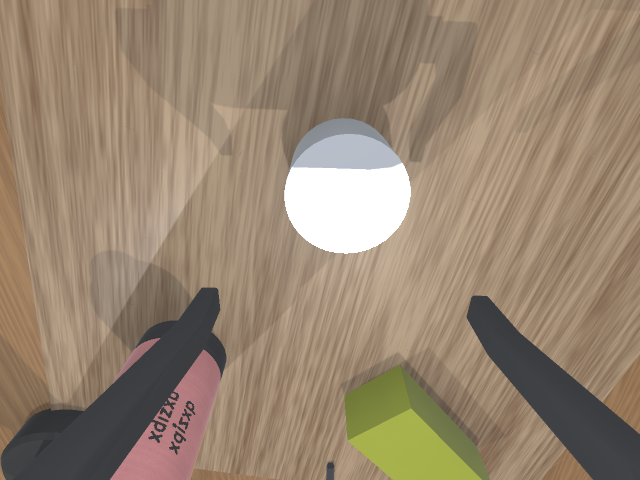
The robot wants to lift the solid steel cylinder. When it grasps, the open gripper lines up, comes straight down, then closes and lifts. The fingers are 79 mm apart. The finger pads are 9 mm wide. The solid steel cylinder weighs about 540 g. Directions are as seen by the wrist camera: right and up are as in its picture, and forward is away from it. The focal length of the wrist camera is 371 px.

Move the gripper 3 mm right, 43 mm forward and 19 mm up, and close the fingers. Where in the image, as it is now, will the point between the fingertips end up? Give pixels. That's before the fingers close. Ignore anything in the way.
(344, 242)

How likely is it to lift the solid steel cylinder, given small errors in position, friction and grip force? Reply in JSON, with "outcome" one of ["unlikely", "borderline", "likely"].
{"outcome": "unlikely"}

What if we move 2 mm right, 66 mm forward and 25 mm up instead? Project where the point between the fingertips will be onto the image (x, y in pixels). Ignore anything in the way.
(339, 229)

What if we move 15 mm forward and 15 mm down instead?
(341, 338)

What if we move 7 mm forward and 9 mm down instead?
(343, 326)

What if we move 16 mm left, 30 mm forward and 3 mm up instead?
(300, 282)

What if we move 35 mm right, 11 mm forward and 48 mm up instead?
(444, 159)

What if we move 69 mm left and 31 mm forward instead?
(165, 290)

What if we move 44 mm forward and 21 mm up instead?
(337, 238)
